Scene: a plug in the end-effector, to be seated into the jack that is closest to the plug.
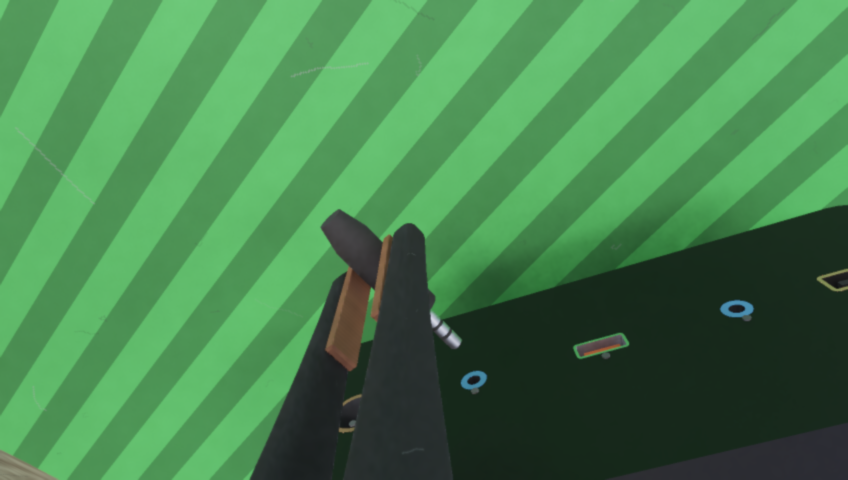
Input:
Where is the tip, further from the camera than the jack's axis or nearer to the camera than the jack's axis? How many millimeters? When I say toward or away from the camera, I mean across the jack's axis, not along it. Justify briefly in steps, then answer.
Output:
Tip at (457, 344), jack at (473, 380)
Gap along the axis ≈ 16.8 mm
Pushed straight in, it lands at (476, 395)
Its miss has a component of 15.9 px nearer to the camera
Scale that way ≈ 2.37 px/mm
Offset = 15.9 / 2.37 = 6.7 mm
=> 6.7 mm nearer
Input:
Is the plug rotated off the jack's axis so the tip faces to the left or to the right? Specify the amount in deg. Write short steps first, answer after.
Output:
Tip at (457, 344)
30 mm back along its center line: (376, 264)
If it were straight, that would be at (417, 241)
The difference has a component of 47.4 px to the left
At about 4.3 px/mm, that's 47.4 / 4.3 = 11.0 mm
Its rear end leans asin(11.0 / 30) = 22° that way, so its tip points to the right
=> 22° right
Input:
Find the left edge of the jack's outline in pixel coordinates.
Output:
(467, 382)
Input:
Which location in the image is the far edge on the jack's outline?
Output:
(472, 376)
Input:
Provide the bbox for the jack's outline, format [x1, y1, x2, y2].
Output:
[467, 375, 480, 384]
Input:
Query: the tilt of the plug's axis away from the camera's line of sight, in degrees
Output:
61
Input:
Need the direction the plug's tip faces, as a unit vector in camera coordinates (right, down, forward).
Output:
[0.65, 0.69, 0.31]
